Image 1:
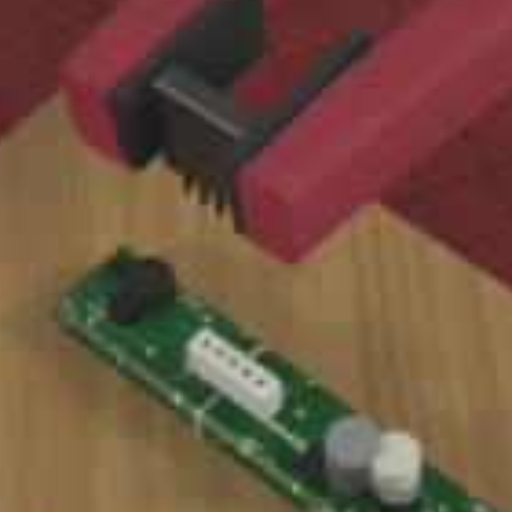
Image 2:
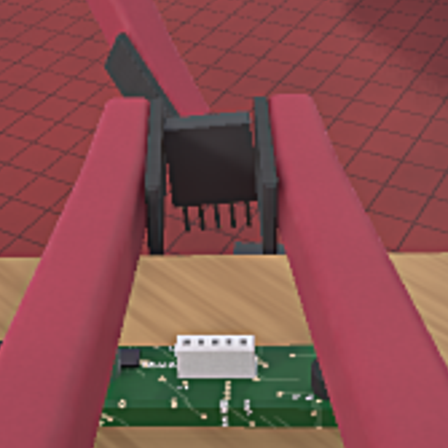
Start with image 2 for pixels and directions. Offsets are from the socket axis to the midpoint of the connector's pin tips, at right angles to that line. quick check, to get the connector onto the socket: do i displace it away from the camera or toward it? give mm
away from the camera, 3.7 mm
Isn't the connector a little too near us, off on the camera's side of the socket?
Yes
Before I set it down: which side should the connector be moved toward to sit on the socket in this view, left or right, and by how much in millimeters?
Left, 1.8 millimeters
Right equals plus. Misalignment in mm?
1.8 mm
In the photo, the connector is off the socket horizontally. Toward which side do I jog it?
The left side
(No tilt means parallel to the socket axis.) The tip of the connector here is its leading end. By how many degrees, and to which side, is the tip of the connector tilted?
2° to the right
